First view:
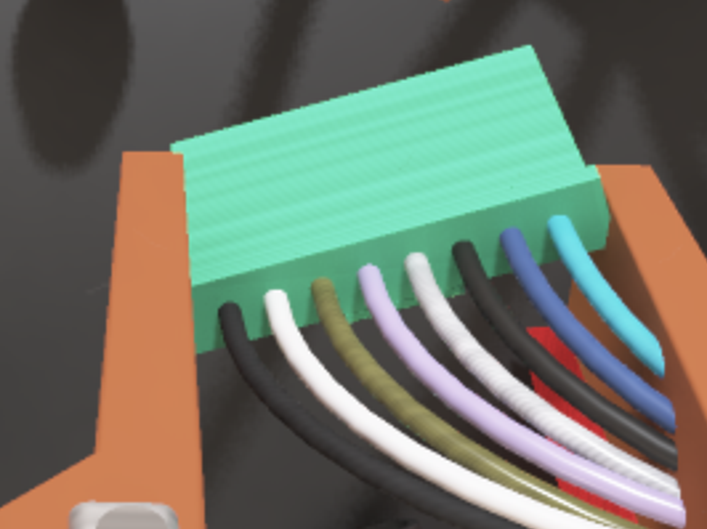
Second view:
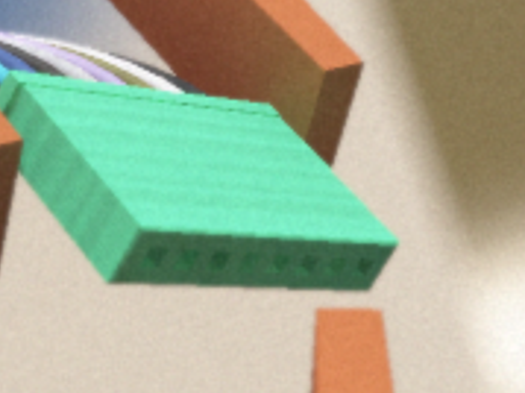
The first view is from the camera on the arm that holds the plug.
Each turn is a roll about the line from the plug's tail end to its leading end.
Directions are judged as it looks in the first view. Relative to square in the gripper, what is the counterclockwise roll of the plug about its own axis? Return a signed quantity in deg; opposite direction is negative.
+20

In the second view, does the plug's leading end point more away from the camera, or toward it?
toward

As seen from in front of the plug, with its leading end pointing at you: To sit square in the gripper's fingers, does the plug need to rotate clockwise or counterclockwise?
counterclockwise
